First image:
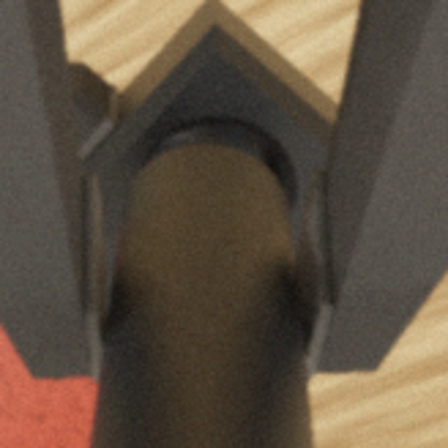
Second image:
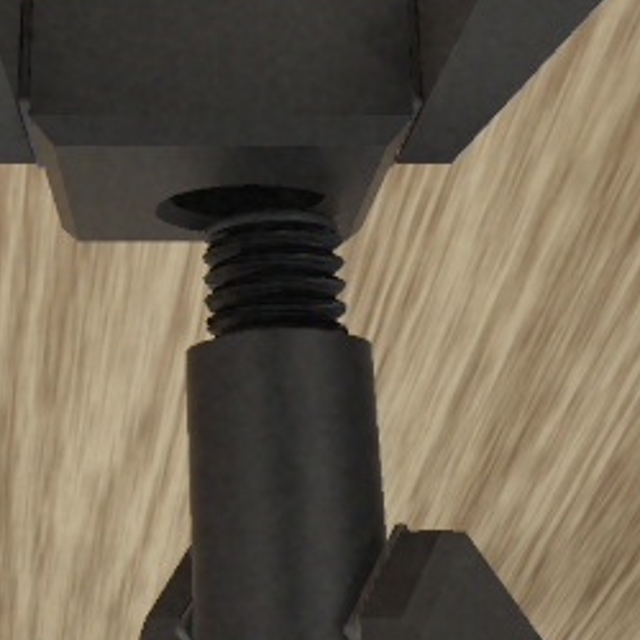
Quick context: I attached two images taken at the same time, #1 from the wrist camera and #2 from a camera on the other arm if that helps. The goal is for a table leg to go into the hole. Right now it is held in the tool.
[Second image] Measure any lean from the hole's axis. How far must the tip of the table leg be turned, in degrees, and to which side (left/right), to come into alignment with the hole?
2 degrees, right

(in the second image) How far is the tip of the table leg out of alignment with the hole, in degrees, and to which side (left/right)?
2 degrees, left

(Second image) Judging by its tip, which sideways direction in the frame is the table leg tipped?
Left

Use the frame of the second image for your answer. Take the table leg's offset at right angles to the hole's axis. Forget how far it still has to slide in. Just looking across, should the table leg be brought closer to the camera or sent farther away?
closer

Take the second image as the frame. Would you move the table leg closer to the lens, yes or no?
Yes

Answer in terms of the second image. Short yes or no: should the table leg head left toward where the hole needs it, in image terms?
Yes

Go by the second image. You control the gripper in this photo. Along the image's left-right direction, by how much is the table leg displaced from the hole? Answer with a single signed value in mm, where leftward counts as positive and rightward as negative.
-2.7 mm
